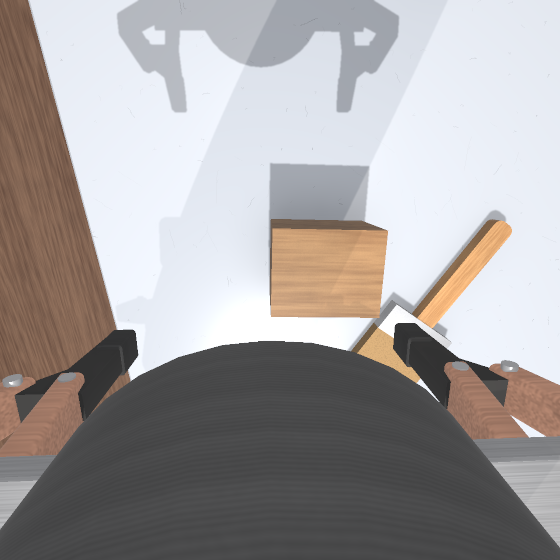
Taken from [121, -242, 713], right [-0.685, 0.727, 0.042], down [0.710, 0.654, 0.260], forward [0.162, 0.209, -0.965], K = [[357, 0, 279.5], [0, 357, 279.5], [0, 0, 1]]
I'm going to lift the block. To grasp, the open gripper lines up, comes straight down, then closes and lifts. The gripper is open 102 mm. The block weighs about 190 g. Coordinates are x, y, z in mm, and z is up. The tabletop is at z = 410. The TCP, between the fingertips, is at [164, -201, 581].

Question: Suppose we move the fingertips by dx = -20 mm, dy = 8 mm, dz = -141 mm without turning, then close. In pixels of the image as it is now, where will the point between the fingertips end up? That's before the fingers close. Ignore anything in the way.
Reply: [290, 251]

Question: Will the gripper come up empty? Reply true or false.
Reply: true

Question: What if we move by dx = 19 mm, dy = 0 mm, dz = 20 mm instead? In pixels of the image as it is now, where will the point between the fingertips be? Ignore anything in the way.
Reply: [231, 399]

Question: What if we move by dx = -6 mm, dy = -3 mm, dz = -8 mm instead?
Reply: [270, 317]

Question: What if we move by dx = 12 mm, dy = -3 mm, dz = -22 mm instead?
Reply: [244, 334]

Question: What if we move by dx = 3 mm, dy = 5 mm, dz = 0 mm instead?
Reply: [270, 352]
